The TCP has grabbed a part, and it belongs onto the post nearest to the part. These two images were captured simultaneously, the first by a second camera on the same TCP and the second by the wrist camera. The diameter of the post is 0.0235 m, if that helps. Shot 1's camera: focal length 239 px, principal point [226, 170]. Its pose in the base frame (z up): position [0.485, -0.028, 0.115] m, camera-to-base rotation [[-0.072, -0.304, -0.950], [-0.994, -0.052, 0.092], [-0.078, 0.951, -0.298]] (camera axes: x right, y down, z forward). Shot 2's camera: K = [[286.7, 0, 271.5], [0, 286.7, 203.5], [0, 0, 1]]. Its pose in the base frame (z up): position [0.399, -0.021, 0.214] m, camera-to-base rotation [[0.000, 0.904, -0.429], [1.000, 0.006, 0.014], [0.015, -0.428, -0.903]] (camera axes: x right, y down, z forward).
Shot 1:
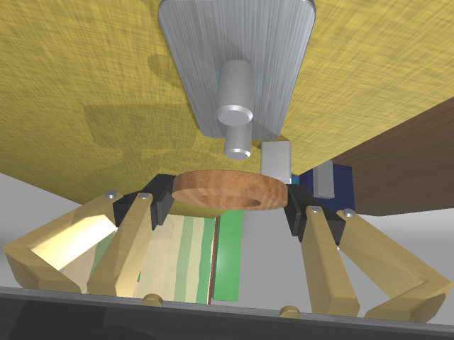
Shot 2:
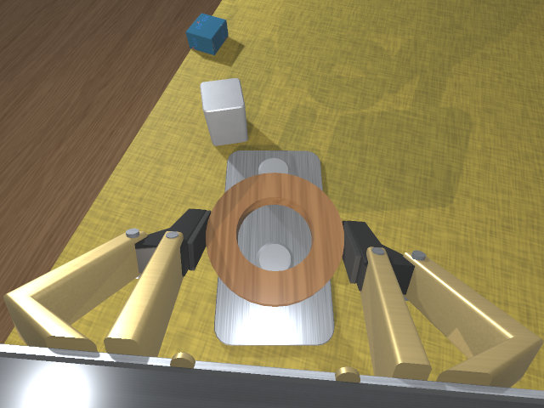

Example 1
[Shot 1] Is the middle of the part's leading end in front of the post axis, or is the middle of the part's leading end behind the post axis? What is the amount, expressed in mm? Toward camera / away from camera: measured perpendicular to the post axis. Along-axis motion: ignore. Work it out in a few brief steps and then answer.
Shot 1: leading end at [230, 186], post at [233, 118]
Shot 2: leading end at [274, 238], post at [275, 259]
Let g be the gap along the axis, d the offset away from shot 1's camera, and s the offset to the right in shot 1
s ≈ 1.1 mm
In shot 1 it looks 37.1 mm out along the axis: 0.87 g + 0.49 d = 37.1
In shot 2 it looks 9.8 mm out along the axis: 0.25 g + 0.97 d - 0.02 s = 9.8
Solving: g = 43.2 mm, d = -1.0 mm
Answer: In front, 1.0 mm

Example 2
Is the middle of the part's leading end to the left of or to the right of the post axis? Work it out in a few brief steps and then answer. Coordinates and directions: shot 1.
Leading end at [230, 186], post at [233, 118]
Gap along the axis ≈ 43.4 mm
Pushed straight on, it lands at [235, 117]
Its miss has a component of 1.9 px to the right
Scale that way ≈ 1.63 px/mm
Offset = 1.9 / 1.63 = 1.2 mm
Answer: Right

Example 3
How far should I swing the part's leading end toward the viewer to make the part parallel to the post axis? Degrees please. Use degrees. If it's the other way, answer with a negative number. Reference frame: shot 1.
0
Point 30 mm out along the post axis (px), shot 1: [229, 164]
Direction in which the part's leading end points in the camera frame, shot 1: [0.08, -0.95, 0.30]
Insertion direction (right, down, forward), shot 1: [0.08, -0.95, 0.30]
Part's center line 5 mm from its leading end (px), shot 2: [275, 234]
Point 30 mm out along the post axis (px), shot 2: [276, 244]
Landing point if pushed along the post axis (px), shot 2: [273, 260]
